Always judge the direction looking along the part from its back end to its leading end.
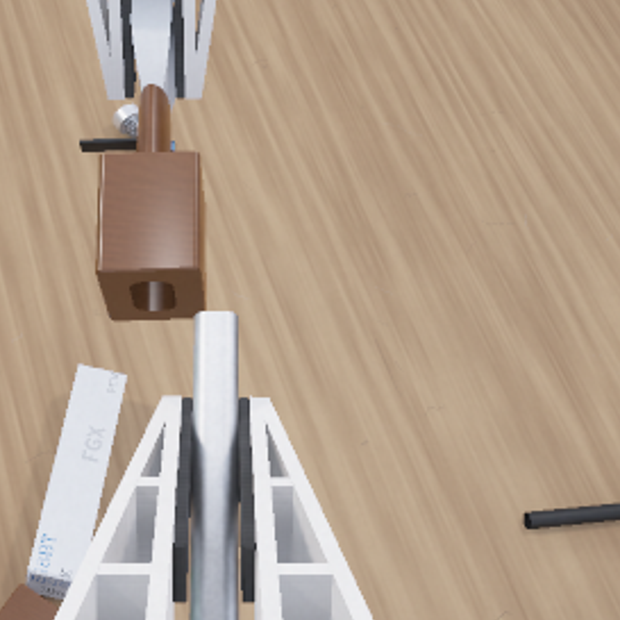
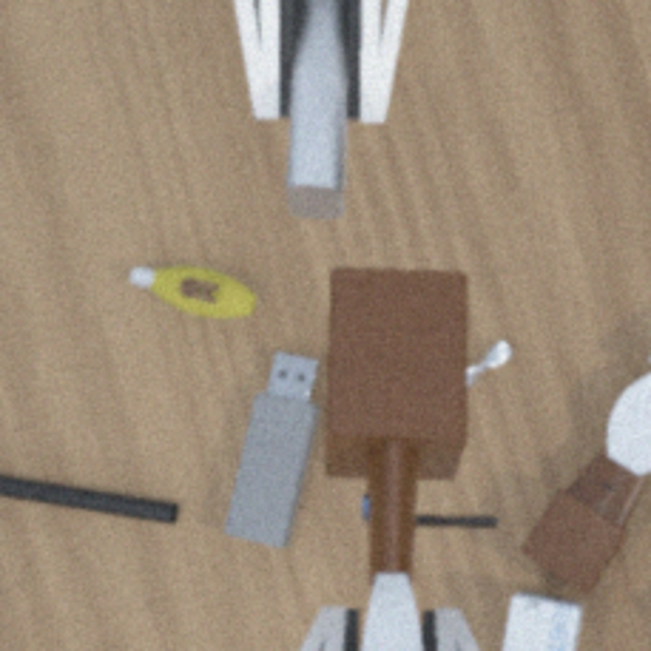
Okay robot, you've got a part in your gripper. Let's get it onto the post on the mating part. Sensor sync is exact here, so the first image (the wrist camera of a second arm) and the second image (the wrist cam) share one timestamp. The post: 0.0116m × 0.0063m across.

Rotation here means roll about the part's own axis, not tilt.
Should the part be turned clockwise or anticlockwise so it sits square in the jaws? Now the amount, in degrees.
2 deg anticlockwise

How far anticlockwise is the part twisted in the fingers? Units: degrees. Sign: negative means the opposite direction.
-2
